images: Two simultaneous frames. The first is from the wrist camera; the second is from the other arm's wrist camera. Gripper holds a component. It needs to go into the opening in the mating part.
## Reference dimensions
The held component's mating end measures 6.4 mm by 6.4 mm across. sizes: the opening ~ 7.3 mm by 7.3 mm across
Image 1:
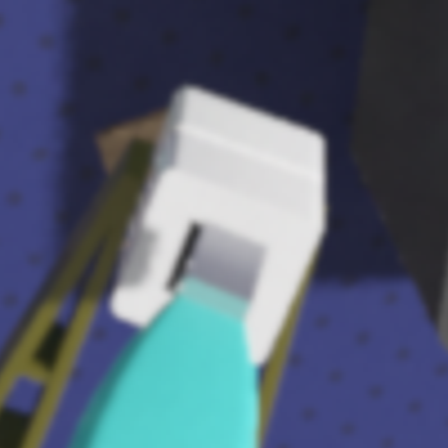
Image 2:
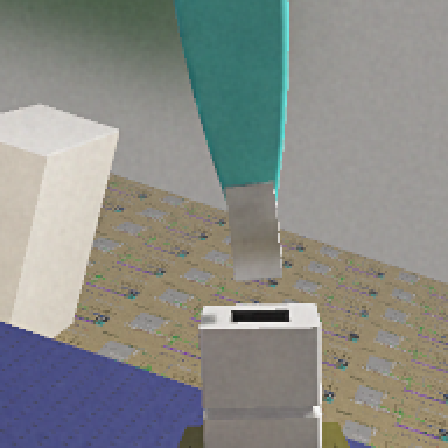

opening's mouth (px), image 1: (214, 268)
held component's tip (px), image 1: (225, 260)
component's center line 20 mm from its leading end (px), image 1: (194, 358)
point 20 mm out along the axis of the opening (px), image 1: (205, 358)
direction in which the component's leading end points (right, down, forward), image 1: [0.19, -0.58, 0.79]
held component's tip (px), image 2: (259, 274)
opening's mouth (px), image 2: (259, 315)
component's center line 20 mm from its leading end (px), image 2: (244, 125)
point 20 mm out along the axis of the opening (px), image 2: (256, 165)
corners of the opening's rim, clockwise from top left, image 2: (233, 311), (286, 310), (287, 320), (232, 322)
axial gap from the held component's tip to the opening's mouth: 5.1 mm
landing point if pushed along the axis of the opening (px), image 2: (260, 311)
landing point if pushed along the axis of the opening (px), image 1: (227, 239)
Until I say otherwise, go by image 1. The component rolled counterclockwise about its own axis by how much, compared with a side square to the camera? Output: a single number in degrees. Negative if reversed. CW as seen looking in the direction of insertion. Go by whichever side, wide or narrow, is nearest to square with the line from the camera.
-6
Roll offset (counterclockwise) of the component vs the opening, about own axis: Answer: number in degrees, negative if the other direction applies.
-1
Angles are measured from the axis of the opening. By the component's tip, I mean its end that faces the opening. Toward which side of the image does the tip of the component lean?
Right
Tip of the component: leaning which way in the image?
Right
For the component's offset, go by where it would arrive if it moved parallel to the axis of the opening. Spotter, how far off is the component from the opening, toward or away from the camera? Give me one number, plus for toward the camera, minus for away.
+3.1 mm
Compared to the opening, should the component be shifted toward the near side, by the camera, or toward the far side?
Toward the far side, 3.1 mm.
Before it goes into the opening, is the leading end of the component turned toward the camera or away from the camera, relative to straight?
toward
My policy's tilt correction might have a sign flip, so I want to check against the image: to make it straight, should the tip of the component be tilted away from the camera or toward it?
The tip should be tilted away from the camera.
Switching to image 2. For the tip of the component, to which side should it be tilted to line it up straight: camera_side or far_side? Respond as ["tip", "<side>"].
["tip", "camera_side"]
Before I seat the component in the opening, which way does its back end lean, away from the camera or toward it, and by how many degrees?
Toward the camera, by 4 degrees.
